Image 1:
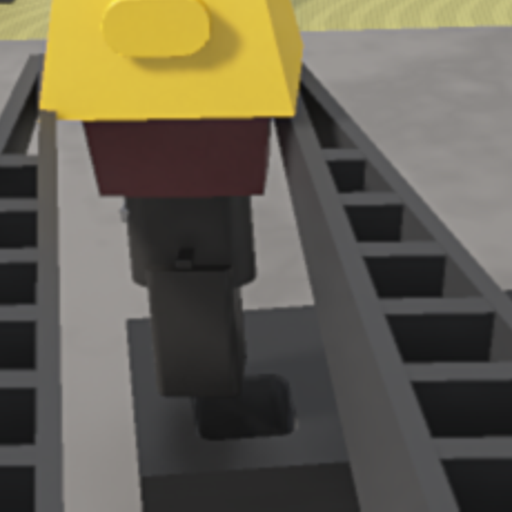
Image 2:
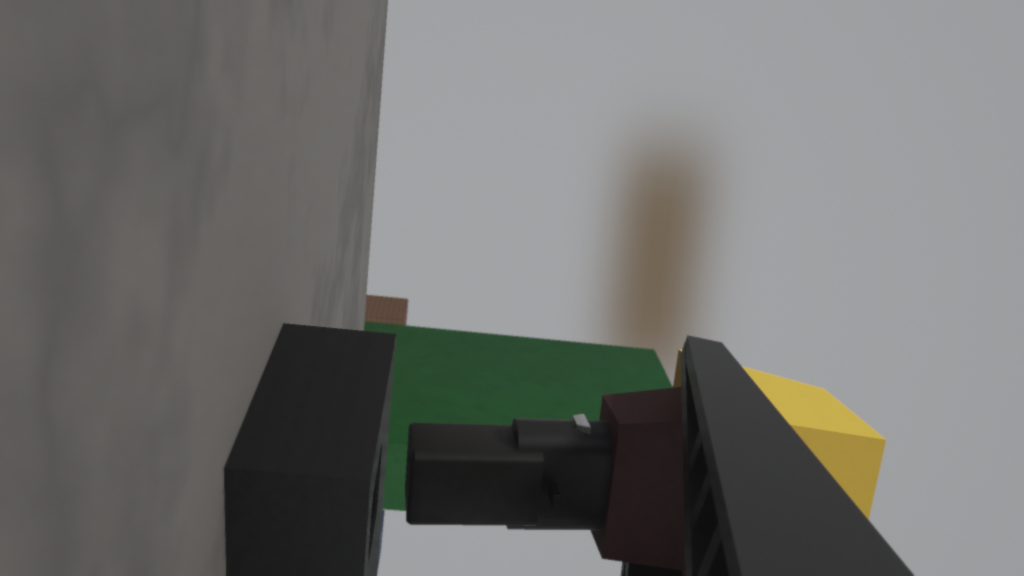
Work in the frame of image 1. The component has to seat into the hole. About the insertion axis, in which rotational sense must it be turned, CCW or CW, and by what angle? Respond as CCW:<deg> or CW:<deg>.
CCW:11

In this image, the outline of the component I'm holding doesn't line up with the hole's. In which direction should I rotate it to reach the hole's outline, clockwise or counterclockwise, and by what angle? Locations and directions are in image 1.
Counterclockwise, 11°.

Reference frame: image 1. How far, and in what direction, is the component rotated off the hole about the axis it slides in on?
11 degrees clockwise

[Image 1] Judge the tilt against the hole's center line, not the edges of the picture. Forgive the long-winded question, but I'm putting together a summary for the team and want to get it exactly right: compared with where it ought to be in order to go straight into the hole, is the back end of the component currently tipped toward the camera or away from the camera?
Away

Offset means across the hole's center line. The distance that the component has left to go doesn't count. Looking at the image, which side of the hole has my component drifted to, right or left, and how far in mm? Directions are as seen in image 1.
Left, 5 mm

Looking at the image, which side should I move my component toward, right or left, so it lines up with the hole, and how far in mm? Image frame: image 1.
Right, 5 mm

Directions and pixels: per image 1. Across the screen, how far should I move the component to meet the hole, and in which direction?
5 mm to the right

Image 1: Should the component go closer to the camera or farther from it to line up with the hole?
Closer

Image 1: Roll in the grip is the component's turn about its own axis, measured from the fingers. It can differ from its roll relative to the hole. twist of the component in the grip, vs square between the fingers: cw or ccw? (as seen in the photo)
cw

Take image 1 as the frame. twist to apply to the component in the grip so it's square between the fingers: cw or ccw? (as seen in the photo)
ccw

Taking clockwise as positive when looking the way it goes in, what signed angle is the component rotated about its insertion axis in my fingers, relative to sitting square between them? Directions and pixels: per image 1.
12°
